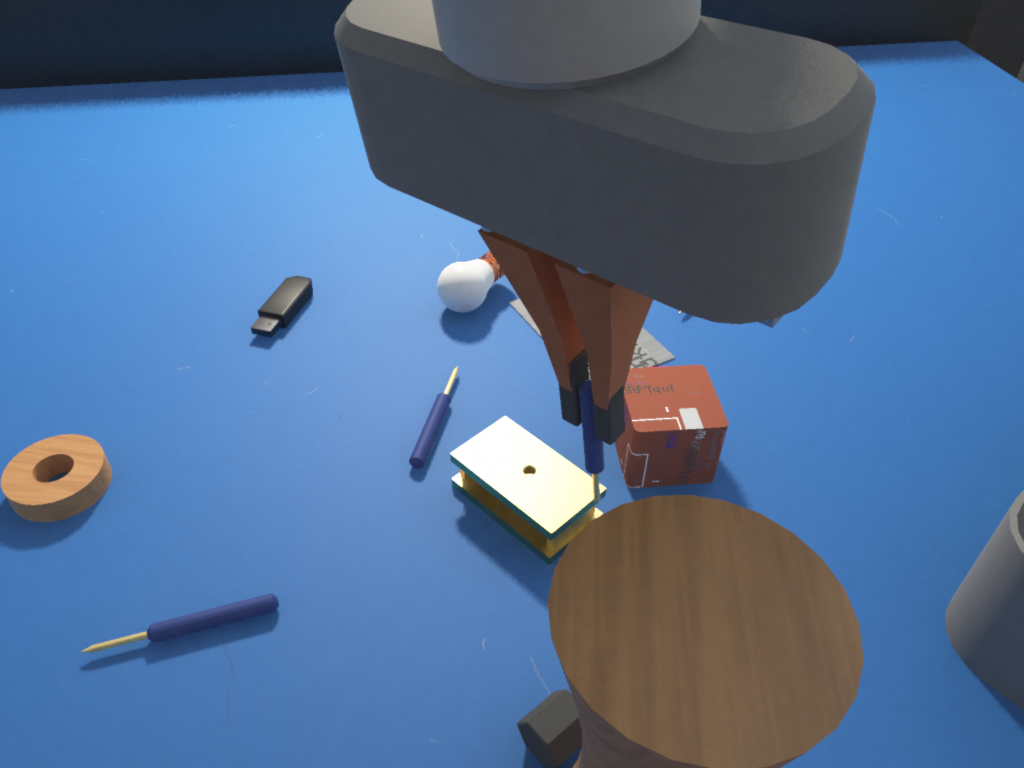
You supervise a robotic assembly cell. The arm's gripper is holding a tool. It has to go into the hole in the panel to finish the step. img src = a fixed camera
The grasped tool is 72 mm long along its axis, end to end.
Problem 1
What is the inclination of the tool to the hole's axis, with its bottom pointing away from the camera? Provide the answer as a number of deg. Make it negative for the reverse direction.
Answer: 5
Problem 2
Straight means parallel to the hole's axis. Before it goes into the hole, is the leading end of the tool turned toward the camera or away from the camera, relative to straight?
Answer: away
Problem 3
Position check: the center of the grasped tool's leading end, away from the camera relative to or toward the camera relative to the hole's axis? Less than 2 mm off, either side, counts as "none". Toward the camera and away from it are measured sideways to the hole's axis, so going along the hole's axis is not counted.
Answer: toward
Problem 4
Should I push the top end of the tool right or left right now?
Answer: Right
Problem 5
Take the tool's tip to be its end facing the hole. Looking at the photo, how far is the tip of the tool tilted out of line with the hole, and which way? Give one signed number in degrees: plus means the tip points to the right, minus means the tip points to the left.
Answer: 7°
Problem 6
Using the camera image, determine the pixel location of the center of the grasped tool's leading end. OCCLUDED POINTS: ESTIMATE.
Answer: [597, 504]
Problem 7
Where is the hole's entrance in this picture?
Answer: [529, 470]
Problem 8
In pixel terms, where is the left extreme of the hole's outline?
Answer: [523, 469]
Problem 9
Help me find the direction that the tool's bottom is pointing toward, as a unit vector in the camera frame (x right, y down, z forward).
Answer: [0.11, 0.68, 0.72]
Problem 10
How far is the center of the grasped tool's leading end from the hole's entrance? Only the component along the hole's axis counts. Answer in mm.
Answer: 2.8 mm
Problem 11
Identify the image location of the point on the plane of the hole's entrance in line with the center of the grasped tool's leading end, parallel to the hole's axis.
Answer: [596, 509]
